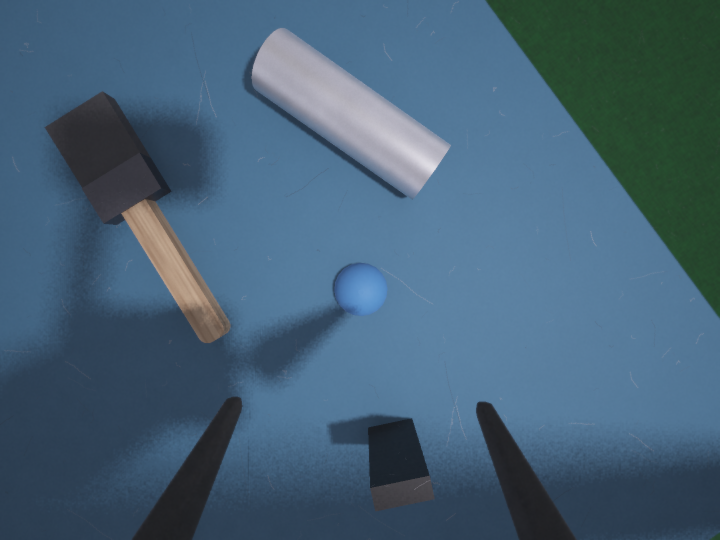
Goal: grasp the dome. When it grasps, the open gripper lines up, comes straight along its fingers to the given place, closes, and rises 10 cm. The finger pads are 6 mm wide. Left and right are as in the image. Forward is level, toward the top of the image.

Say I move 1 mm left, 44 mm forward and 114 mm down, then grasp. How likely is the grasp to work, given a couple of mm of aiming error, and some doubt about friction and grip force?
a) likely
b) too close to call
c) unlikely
c

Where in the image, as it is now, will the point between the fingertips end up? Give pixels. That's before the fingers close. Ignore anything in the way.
(359, 264)
